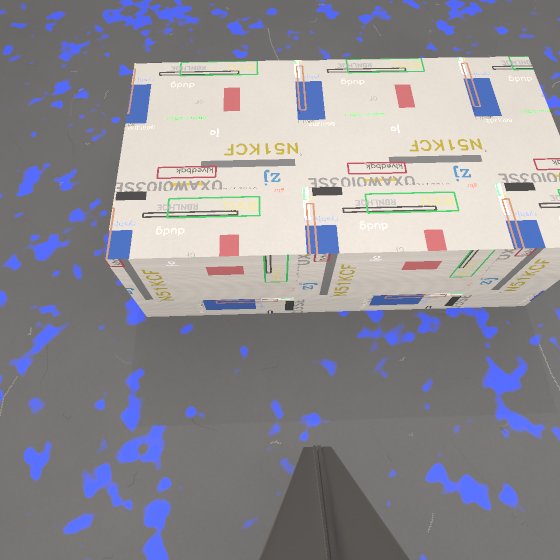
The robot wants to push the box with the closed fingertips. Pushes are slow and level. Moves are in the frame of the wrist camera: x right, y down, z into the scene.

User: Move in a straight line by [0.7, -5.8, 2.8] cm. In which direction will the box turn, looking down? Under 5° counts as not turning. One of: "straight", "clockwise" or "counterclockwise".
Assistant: straight

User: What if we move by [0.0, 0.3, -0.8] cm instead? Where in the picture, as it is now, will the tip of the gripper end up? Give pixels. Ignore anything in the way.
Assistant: [319, 487]
